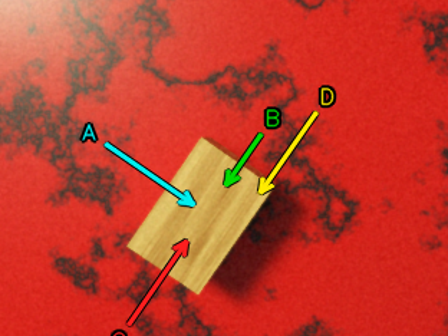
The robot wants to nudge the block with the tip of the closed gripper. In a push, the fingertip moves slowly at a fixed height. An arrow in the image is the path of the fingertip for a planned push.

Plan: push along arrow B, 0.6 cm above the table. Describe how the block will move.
It slides along with almost no turn.
